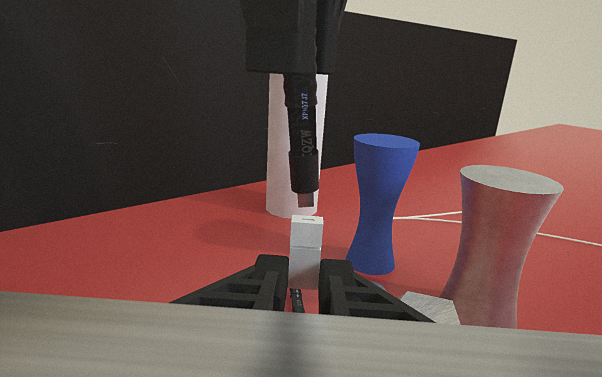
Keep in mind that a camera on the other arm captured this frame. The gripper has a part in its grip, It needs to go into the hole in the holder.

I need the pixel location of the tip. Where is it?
(306, 206)

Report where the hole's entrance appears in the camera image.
(307, 219)

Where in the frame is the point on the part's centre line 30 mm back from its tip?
(301, 116)

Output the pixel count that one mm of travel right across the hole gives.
3.2

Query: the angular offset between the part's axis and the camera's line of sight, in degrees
48°

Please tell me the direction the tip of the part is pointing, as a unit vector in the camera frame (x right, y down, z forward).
[0.04, 0.77, 0.64]

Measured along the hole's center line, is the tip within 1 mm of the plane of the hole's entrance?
no

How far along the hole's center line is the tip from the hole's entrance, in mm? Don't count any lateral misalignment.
6.4 mm

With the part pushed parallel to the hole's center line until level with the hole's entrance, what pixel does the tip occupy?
(304, 225)

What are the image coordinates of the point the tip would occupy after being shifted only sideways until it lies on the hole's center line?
(308, 200)

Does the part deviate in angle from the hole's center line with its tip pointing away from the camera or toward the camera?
away

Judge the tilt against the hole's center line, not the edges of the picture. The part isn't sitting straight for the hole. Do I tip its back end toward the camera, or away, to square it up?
Away

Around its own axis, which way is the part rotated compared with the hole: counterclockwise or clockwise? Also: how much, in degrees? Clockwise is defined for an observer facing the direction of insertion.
Hard to tell from this view: somewhere between 1° counterclockwise and 30° counterclockwise. I'd look again from closer, or from another side.

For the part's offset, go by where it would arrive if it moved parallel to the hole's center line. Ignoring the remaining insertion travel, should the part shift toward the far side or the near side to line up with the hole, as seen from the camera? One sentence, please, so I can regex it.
It should shift toward the far side.

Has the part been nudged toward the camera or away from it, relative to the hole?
Toward it
